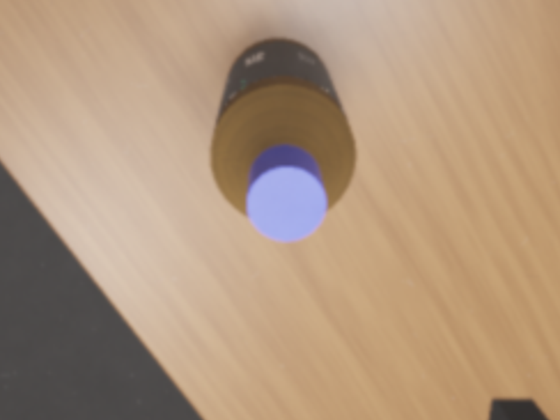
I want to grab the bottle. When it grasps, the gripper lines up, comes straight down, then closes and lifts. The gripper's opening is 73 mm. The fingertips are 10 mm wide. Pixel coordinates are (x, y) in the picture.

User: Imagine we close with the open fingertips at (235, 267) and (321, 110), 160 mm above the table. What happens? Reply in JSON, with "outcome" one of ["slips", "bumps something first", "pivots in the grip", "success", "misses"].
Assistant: {"outcome": "success"}
